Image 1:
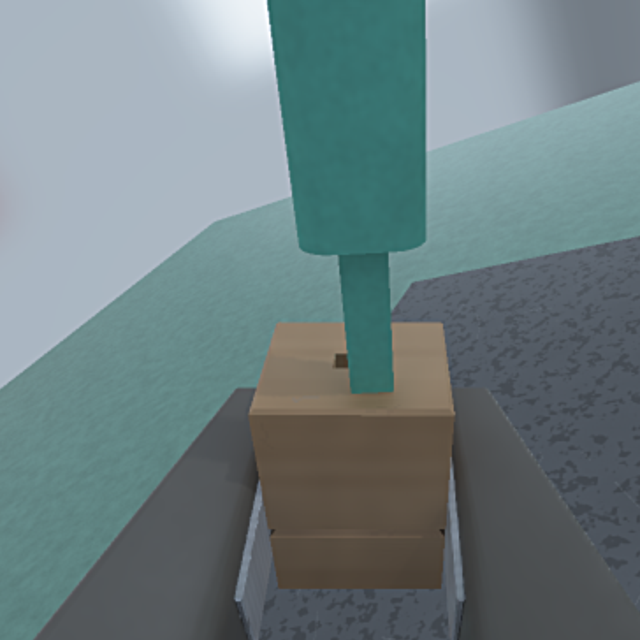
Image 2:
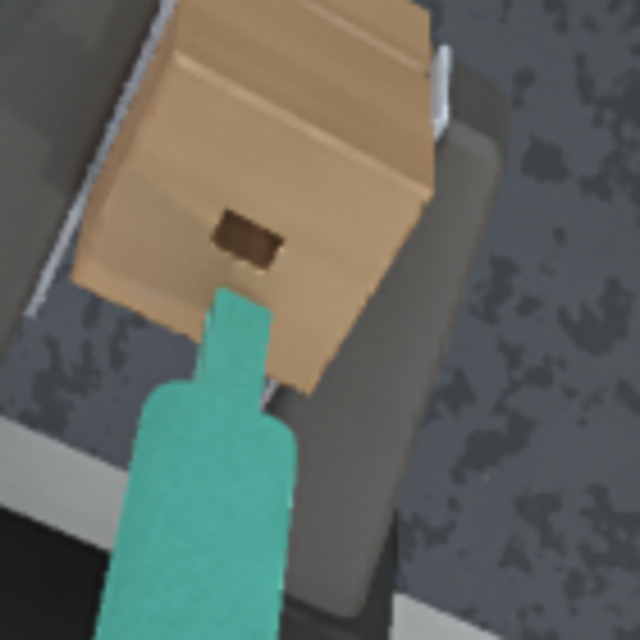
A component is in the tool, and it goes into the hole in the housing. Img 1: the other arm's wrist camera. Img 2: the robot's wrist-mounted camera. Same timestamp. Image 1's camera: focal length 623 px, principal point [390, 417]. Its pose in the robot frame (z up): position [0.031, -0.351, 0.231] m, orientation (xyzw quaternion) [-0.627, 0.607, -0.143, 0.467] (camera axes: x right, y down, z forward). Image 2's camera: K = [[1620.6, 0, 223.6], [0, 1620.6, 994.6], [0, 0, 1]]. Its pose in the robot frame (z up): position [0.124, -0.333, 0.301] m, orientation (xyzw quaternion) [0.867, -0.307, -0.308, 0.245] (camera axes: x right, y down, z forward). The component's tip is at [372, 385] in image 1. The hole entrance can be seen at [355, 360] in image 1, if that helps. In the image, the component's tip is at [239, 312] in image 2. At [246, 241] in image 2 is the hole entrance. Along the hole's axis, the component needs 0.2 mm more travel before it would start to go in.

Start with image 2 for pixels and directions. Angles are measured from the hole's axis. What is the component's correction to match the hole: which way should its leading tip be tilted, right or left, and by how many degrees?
Left, 2 degrees

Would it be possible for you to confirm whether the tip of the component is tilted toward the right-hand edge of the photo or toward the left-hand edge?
It is tilted toward the right-hand edge.

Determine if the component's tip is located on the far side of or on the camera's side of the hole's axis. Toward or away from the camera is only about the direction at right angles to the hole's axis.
Far side
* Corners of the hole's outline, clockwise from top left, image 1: [335, 353], [377, 353], [376, 368], [333, 368]
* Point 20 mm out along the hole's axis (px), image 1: [345, 120]
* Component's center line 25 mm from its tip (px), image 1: [349, 44]
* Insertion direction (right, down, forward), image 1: [0.00, 0.80, 0.61]
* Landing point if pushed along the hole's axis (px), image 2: [239, 311]
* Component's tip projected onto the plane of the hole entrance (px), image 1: [372, 387]

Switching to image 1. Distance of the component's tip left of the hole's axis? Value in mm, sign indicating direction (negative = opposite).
-1.4
